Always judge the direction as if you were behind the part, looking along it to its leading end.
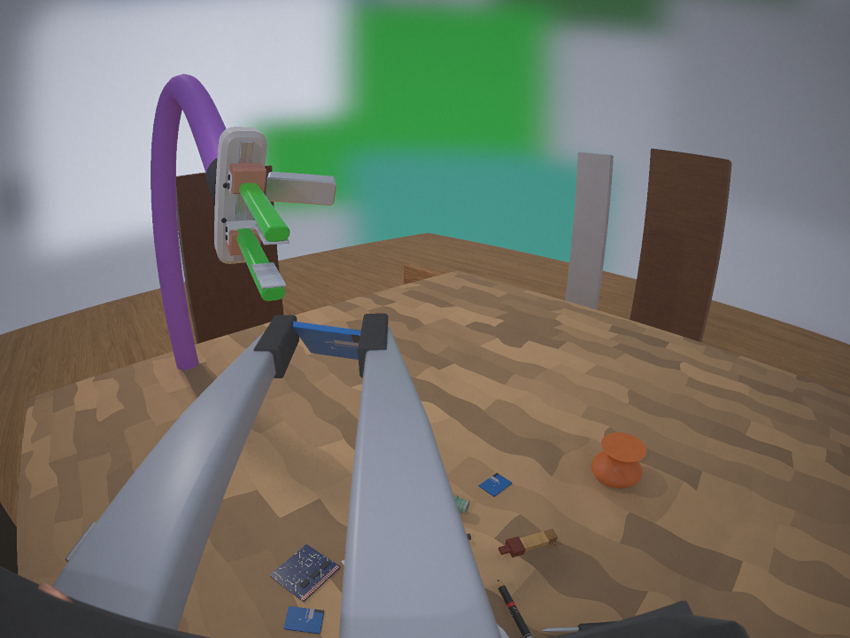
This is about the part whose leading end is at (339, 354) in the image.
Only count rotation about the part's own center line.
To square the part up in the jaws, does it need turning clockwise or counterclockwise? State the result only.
counterclockwise
